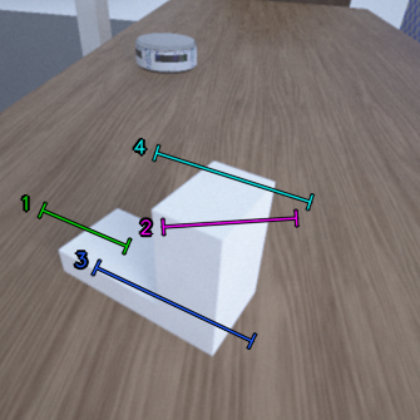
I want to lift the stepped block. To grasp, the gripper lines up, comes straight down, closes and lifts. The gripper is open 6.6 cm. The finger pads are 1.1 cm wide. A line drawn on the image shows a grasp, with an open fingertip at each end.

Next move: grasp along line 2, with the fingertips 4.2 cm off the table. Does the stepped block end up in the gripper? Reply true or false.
false
